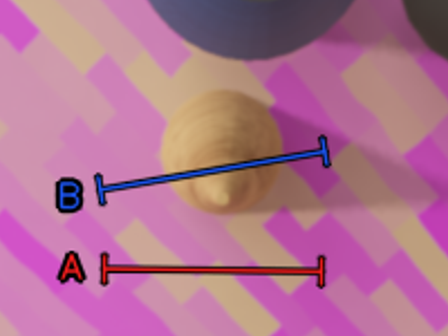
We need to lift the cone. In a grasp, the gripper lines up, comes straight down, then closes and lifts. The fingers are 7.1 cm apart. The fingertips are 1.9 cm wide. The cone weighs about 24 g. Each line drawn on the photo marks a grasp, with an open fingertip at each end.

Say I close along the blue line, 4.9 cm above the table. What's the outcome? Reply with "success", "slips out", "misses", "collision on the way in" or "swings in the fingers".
success
